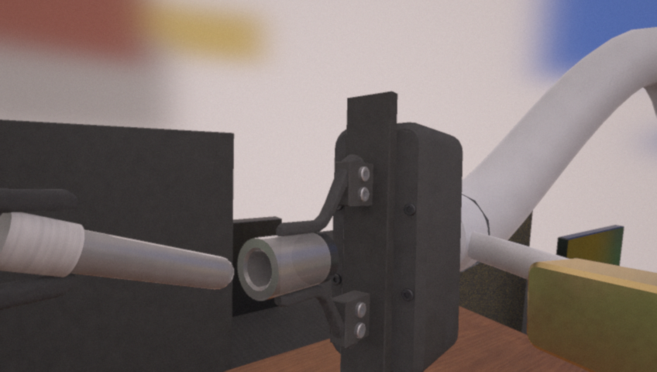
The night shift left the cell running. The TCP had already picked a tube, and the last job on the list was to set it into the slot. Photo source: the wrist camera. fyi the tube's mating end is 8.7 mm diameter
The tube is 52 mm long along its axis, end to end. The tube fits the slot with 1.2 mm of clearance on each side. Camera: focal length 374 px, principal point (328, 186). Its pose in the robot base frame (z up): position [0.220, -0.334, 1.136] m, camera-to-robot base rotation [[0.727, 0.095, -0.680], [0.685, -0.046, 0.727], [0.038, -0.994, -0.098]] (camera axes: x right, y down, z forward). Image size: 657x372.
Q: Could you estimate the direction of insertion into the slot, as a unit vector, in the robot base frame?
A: [-0.08, 0.99, -0.07]
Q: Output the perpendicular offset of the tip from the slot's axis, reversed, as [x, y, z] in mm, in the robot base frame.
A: [0.8, 0.1, 0.3]
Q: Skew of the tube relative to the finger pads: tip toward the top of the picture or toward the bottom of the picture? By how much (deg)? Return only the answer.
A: Down, 16°
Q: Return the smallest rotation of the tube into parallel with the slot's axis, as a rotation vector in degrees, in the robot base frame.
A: [16, 1, 0]
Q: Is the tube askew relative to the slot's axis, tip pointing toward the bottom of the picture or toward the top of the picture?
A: Down
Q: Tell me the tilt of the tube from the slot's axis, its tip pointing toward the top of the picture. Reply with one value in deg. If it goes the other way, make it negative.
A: -15
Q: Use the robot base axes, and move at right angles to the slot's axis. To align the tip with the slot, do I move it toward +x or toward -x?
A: +x
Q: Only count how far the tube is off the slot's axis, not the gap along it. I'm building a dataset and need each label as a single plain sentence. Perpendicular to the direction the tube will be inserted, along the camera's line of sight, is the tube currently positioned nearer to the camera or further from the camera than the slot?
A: It is positioned further from the camera.
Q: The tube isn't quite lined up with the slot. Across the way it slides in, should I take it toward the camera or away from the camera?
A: toward
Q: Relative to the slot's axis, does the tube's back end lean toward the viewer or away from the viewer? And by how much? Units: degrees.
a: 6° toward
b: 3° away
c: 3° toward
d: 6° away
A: a
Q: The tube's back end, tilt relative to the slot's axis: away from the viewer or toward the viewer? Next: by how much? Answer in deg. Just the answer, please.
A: Toward, 6°
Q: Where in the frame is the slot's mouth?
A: (257, 269)
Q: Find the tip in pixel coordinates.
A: (229, 274)
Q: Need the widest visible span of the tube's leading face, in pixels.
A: 15 px
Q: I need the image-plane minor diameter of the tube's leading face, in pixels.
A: 9 px
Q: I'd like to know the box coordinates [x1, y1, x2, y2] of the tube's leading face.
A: [224, 267, 234, 281]
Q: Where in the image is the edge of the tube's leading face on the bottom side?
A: (228, 281)
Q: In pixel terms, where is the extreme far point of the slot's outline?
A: (245, 271)
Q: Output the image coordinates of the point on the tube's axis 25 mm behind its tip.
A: (145, 261)
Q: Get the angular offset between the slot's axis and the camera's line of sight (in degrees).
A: 50°
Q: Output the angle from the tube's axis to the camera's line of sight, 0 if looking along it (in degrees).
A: 50°
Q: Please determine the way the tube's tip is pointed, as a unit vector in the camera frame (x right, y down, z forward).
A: [0.57, 0.30, 0.76]
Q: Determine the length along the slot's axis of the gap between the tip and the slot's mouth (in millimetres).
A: 9.3 mm
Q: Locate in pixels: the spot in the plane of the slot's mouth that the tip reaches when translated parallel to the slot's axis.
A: (255, 269)
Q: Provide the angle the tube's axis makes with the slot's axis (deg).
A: 16°
